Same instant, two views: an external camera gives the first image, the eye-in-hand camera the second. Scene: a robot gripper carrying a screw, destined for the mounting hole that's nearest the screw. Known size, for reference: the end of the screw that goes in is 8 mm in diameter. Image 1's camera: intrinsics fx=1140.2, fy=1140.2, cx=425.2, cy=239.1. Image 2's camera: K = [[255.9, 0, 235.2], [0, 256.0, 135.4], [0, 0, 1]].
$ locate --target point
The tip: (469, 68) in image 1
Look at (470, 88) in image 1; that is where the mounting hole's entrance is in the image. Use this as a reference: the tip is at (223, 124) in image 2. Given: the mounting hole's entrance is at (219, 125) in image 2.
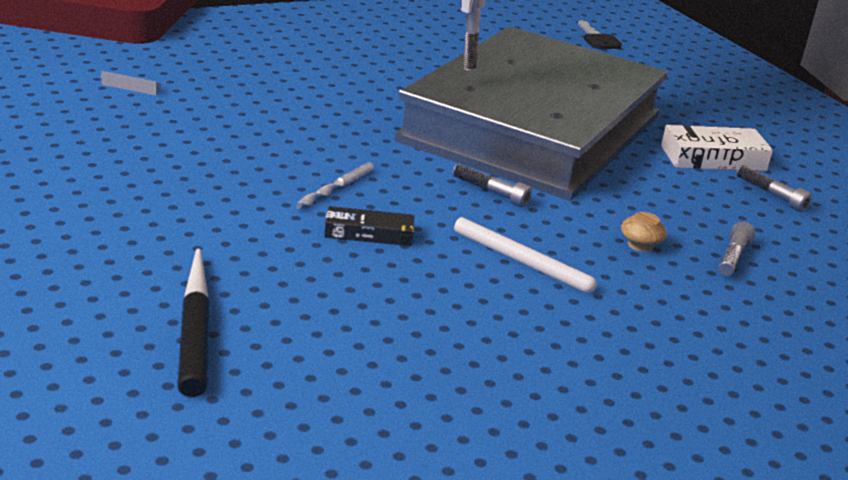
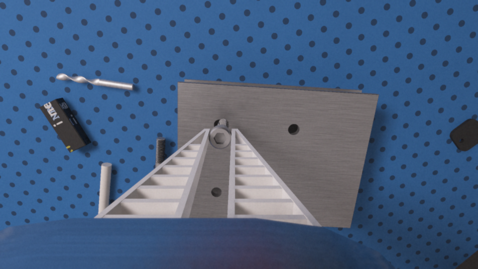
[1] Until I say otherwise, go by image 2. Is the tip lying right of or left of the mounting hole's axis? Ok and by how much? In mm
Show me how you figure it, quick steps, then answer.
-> Tip at (223, 124), mounting hole at (219, 125)
Gap along the axis ≈ 10.8 mm
Pushed straight in, it lands at (224, 120)
Its miss has a component of 4.8 px right
Scale that way ≈ 1.32 px/mm
Offset = 4.8 / 1.32 = 3.6 mm
=> Right, 3.6 mm
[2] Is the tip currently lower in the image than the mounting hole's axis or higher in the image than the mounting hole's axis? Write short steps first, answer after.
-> Tip at (223, 124), mounting hole at (219, 125)
Gap along the axis ≈ 10.8 mm
Pushed straight in, it lands at (224, 120)
Its miss has a component of 4.4 px up in the image
Scale that way ≈ 1.29 px/mm
Offset = 4.4 / 1.29 = 3.4 mm
=> Higher
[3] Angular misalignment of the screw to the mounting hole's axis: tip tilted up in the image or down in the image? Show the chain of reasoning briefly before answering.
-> Tip at (223, 124)
30 mm back along its center line: (221, 132)
If it were straight, that would be at (221, 135)
The difference has a component of 3.1 px up in the image
At about 1.61 px/mm, that's 3.1 / 1.61 = 1.9 mm
Its tail end leans asin(1.9 / 30) = 4° that way, so its tip points down in the image
=> Down
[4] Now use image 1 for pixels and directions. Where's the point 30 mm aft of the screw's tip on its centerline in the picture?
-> (473, 19)
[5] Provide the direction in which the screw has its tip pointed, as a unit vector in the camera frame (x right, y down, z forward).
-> [-0.05, 0.88, 0.48]
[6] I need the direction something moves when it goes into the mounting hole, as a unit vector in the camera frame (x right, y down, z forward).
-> [-0.10, 0.86, 0.51]
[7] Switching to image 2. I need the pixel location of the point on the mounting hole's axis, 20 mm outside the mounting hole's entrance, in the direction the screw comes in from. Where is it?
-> (217, 132)
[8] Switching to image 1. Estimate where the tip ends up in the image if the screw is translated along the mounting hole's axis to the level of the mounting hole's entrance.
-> (467, 85)
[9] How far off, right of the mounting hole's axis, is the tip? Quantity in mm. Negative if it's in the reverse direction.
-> -1.9
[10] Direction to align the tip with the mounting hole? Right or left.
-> Right
